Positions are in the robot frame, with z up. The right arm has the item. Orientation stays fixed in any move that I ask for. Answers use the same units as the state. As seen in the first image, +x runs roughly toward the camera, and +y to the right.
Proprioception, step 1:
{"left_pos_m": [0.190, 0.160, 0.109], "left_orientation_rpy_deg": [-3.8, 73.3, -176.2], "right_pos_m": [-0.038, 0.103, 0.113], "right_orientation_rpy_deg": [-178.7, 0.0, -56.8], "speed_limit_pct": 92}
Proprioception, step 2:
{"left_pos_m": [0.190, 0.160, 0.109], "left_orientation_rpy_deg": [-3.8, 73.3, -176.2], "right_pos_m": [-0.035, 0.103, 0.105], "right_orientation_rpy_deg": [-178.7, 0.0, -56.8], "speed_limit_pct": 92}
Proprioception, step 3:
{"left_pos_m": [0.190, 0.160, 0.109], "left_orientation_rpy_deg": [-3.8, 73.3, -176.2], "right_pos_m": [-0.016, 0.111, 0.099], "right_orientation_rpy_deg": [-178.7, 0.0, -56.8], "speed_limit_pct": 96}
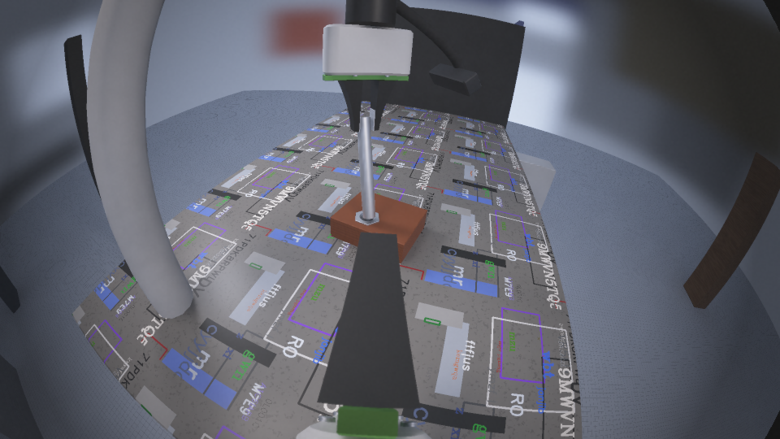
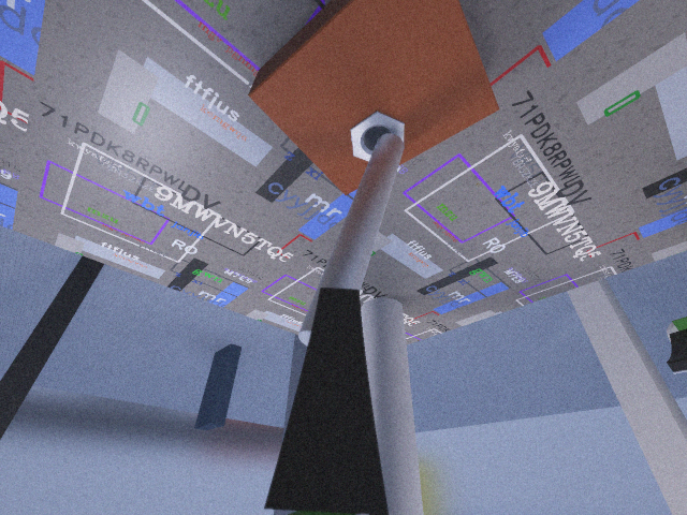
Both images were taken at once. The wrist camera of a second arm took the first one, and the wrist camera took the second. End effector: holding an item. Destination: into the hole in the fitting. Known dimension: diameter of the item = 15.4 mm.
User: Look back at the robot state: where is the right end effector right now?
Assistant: [-0.016, 0.111, 0.099]

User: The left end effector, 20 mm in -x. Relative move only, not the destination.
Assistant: [-0.020, 0.000, 0.000]

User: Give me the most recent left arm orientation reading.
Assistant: [-3.8, 73.3, -176.2]
